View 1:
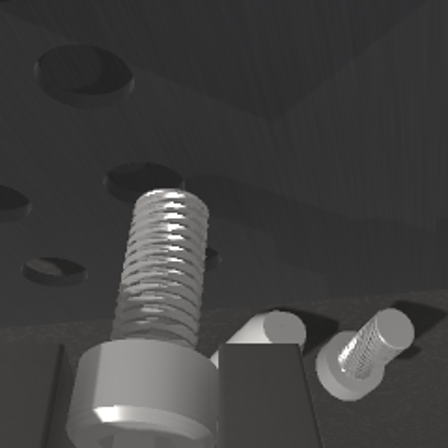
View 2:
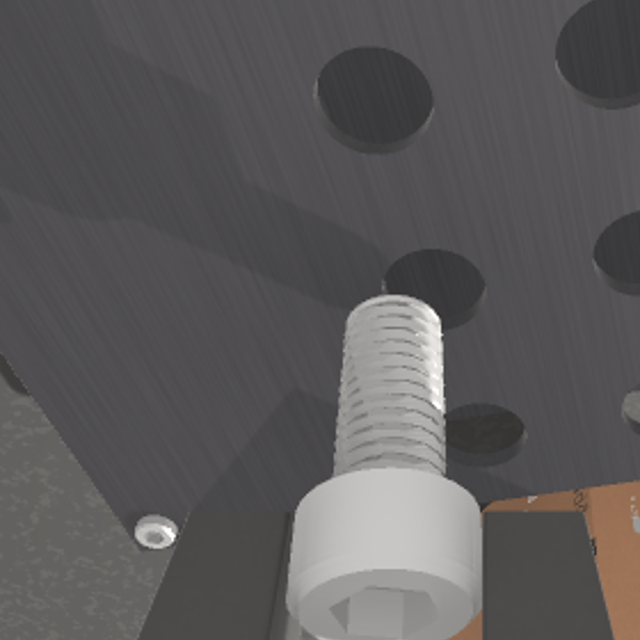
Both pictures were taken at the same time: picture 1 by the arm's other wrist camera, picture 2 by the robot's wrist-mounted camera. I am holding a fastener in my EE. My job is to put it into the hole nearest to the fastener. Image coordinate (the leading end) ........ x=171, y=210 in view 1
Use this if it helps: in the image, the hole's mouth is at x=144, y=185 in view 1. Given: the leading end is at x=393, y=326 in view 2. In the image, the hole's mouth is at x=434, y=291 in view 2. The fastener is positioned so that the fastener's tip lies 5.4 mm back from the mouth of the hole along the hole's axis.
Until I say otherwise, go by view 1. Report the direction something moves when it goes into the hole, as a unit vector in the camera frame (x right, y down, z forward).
[0.00, -0.80, 0.60]
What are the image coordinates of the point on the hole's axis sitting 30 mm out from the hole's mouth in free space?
x=130, y=369
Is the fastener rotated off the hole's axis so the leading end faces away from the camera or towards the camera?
away
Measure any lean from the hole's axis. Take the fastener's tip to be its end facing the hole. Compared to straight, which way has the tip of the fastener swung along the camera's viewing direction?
Away from the camera
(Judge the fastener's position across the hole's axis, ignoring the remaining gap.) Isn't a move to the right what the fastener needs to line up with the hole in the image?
No
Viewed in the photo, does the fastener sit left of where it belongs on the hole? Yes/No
No
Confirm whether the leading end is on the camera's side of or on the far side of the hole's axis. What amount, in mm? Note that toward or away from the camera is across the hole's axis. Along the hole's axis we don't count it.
1.7 mm to the camera's side
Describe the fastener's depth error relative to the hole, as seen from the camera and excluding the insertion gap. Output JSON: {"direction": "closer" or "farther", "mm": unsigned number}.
{"direction": "closer", "mm": 1.7}
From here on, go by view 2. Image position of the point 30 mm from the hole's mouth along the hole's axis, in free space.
x=419, y=477
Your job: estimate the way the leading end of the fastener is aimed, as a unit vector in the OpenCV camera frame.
[-0.06, -0.67, 0.74]
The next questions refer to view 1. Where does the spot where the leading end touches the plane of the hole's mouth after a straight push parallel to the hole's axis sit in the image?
x=173, y=181
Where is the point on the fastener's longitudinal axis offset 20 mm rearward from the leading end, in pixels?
x=156, y=326
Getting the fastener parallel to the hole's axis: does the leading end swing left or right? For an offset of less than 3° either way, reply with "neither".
left
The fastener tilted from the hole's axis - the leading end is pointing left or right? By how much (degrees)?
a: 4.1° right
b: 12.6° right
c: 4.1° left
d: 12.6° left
a
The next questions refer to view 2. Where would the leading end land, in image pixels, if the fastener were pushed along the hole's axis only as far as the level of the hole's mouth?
x=397, y=298
